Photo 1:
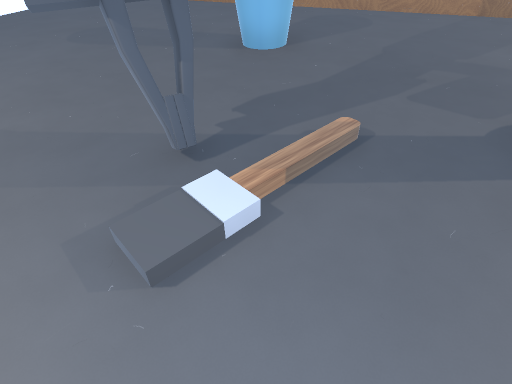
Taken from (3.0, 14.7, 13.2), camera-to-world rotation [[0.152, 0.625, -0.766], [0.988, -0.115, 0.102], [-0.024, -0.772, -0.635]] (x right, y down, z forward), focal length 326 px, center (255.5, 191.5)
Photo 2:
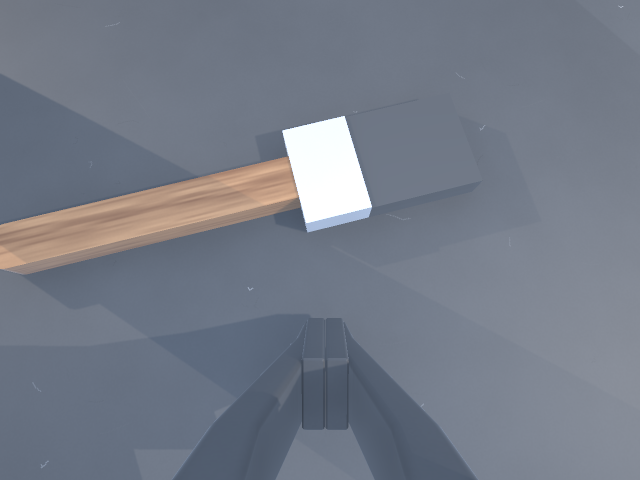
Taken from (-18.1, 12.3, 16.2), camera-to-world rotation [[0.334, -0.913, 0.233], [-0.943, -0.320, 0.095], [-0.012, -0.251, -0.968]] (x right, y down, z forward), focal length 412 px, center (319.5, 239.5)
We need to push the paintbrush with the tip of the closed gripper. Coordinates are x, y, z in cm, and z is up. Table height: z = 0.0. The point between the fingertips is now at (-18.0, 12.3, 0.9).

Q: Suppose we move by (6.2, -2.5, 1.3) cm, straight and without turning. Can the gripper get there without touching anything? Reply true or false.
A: true

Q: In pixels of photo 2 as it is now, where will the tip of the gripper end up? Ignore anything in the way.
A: (447, 202)
